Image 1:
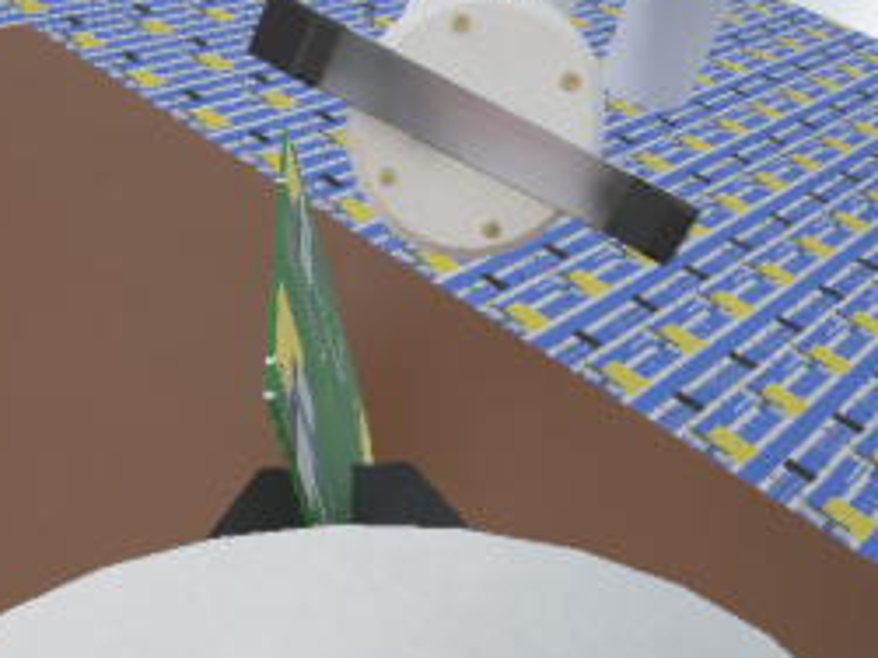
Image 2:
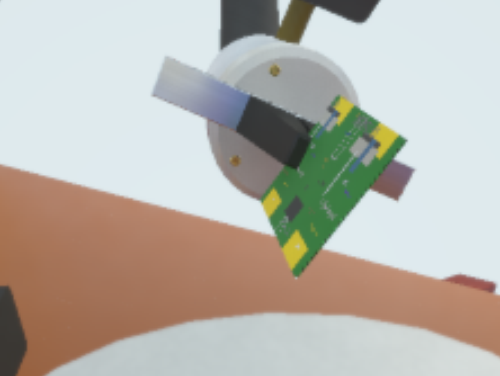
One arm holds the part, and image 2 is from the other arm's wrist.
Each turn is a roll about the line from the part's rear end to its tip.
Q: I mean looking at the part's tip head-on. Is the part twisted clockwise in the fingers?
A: yes

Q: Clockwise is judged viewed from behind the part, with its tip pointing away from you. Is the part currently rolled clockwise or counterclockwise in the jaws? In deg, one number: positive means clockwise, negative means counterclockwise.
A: -12.3
